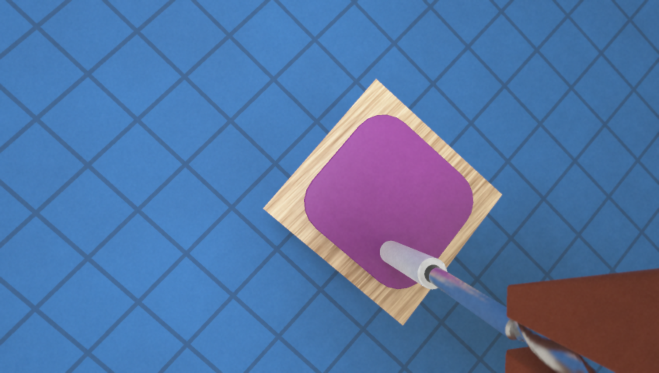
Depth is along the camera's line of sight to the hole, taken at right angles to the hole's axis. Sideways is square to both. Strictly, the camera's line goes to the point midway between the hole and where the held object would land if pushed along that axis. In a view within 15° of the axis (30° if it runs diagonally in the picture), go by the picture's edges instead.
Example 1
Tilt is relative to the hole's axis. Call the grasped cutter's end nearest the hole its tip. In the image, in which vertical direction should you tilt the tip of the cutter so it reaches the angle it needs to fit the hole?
Down
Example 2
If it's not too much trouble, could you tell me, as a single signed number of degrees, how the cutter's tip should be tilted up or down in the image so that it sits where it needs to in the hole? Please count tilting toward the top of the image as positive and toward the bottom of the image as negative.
-4°
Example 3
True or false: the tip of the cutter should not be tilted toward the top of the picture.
True
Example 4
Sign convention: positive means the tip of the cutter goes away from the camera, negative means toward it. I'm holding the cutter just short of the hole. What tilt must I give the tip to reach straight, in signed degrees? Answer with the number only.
7
